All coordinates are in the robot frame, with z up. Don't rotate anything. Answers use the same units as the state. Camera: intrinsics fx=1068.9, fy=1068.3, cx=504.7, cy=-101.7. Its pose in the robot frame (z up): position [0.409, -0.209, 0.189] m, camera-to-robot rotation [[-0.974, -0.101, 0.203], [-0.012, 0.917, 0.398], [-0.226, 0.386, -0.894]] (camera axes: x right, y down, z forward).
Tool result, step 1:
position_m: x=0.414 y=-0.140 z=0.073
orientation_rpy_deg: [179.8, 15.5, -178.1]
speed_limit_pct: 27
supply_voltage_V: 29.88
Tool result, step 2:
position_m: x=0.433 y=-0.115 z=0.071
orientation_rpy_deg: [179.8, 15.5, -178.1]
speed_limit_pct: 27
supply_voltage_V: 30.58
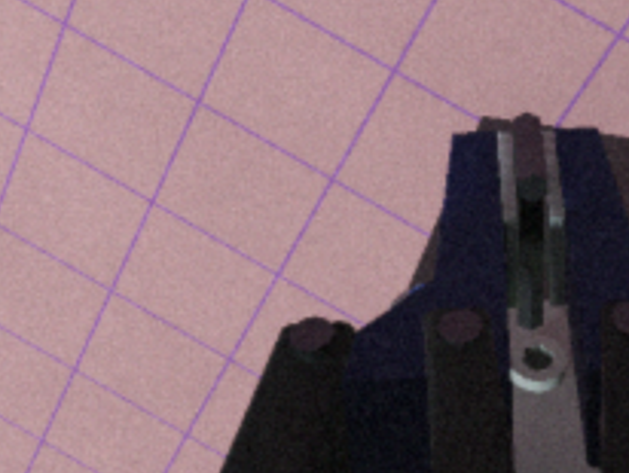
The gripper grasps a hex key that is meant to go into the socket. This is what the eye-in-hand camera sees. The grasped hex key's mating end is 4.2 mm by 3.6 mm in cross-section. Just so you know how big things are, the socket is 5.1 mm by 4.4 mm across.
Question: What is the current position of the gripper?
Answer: x=0.433 y=-0.115 z=0.071

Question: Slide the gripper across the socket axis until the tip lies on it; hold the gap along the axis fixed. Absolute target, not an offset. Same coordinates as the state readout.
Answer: x=0.433 y=-0.115 z=0.066
